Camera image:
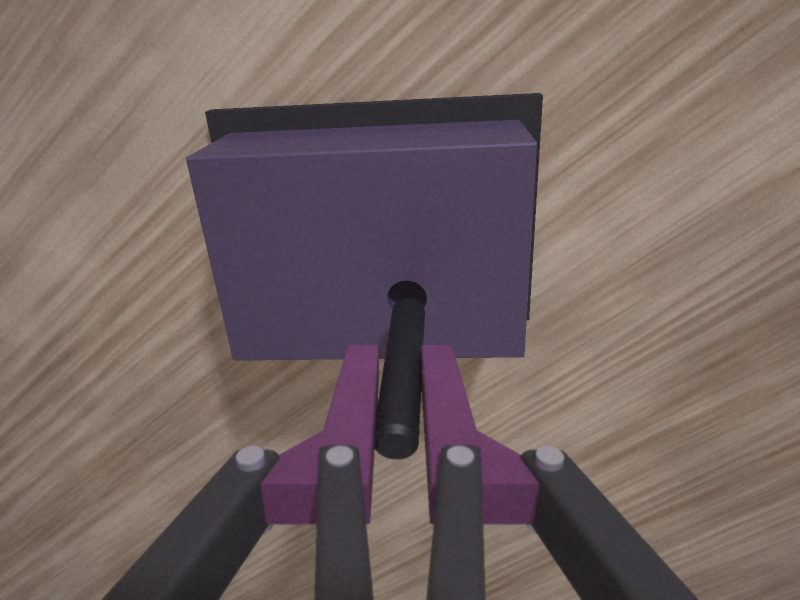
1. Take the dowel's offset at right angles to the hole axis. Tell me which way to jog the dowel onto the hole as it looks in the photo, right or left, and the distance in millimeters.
Left, 0.9 millimeters
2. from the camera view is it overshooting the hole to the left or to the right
to the right
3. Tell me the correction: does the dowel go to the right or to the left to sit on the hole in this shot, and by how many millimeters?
To the left, 0.9 millimeters
